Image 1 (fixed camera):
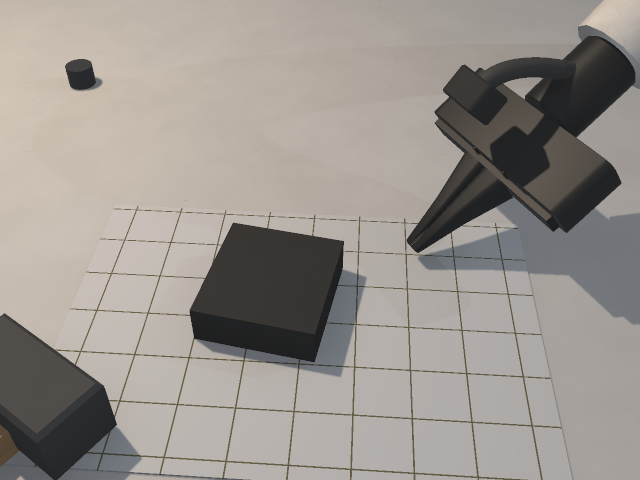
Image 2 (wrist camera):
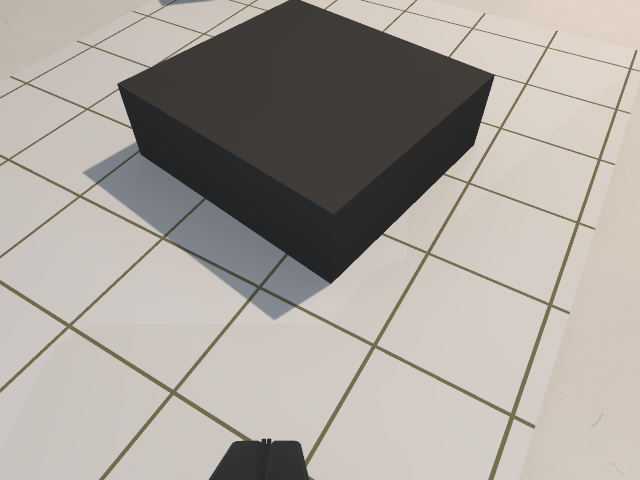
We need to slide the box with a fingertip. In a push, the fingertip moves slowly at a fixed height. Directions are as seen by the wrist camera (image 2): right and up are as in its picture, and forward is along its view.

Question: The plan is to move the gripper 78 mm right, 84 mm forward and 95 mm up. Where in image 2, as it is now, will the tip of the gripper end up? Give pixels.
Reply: [499, 99]

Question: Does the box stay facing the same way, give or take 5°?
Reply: Yes
